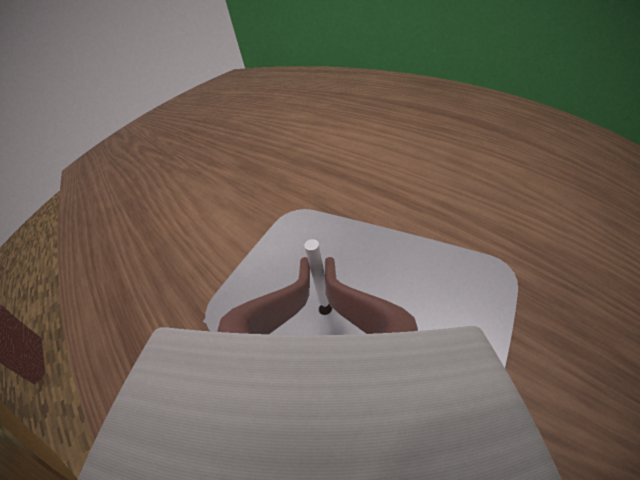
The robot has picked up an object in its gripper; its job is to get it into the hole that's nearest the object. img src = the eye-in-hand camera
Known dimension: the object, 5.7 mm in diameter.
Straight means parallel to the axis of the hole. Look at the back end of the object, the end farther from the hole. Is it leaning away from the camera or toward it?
Toward it
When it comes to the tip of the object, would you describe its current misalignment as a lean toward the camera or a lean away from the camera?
Away
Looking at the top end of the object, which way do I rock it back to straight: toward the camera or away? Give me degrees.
Away from the camera, 3°
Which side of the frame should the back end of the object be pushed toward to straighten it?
Left
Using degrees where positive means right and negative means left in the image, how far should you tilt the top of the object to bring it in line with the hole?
-2°
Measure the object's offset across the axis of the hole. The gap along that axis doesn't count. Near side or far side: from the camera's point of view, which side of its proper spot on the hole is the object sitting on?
Far side
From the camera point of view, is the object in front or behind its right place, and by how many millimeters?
Behind, 2.6 mm
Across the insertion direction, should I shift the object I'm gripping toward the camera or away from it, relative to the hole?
I should shift it toward the camera.
